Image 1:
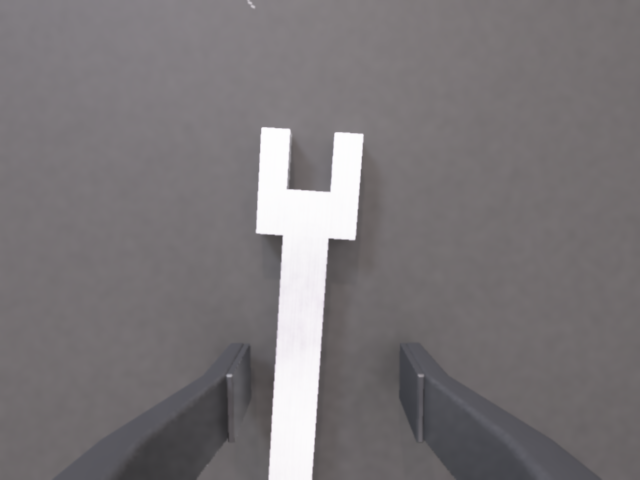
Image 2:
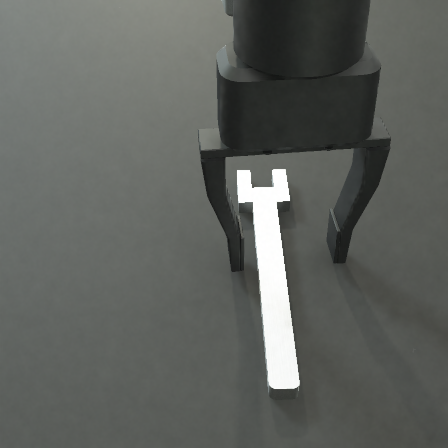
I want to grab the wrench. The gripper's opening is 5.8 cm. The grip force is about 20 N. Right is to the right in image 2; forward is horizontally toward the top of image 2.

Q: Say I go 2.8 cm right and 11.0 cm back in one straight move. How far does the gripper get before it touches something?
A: About 4.2 cm
